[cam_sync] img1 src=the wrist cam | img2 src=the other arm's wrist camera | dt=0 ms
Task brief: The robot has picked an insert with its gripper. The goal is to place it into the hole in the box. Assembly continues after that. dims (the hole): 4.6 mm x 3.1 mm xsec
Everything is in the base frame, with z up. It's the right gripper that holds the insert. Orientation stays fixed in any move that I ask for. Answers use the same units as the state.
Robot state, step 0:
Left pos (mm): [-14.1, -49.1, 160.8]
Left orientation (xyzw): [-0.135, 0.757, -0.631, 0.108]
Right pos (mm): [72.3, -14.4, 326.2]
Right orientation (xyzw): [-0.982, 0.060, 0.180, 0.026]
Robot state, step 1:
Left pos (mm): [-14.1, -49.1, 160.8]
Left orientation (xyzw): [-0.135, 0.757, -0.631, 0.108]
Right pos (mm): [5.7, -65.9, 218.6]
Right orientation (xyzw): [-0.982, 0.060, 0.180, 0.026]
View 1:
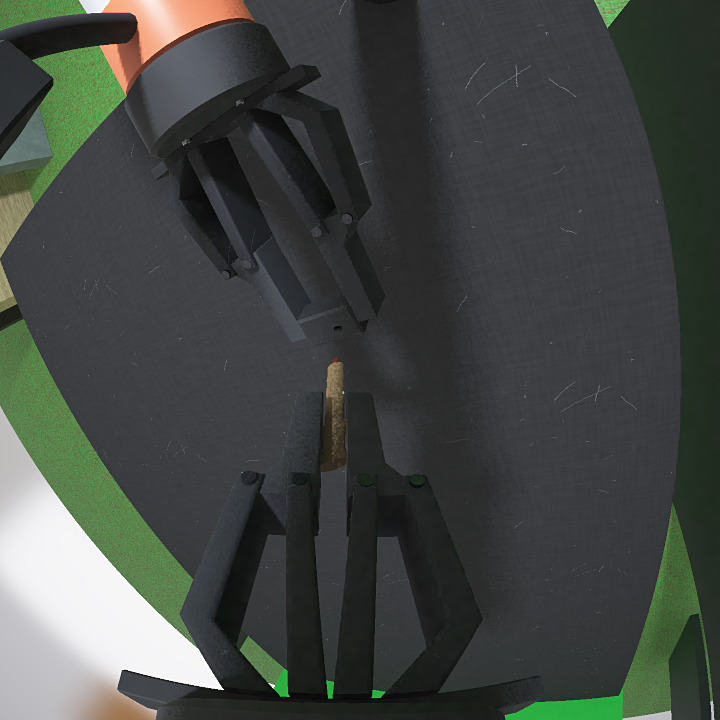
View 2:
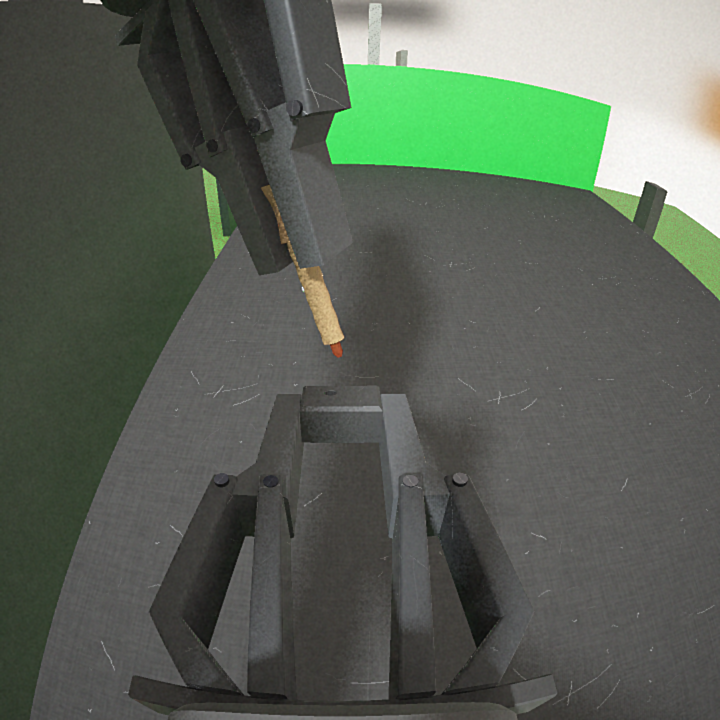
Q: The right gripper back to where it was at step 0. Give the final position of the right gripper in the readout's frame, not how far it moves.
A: [72.3, -14.4, 326.2]
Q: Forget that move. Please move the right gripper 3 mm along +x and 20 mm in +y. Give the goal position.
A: [8.7, -45.9, 218.6]
